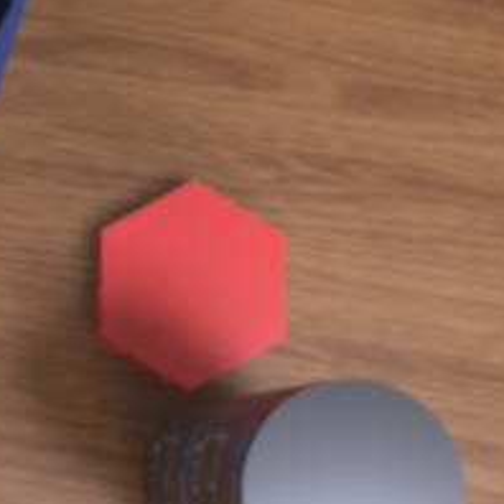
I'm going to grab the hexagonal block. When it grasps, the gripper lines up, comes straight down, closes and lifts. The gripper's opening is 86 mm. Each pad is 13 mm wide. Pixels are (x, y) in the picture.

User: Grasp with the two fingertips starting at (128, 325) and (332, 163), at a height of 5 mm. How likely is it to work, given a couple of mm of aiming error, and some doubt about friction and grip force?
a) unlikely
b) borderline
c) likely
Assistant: a
